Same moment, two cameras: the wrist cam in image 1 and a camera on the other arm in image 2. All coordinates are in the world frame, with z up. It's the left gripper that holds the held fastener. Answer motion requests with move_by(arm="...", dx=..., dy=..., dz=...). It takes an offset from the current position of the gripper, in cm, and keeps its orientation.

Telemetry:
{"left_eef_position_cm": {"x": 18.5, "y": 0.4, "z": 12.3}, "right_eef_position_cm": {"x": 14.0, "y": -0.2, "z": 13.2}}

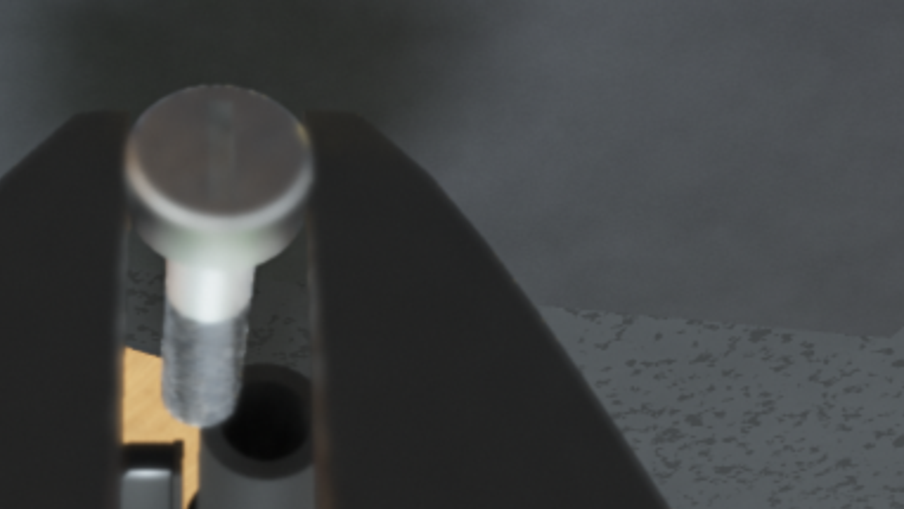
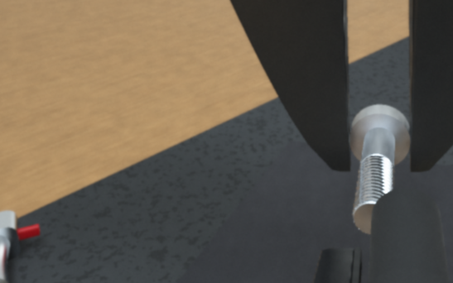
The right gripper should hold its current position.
move_by(arm="right", dx=0.0, dy=0.0, dz=0.0)
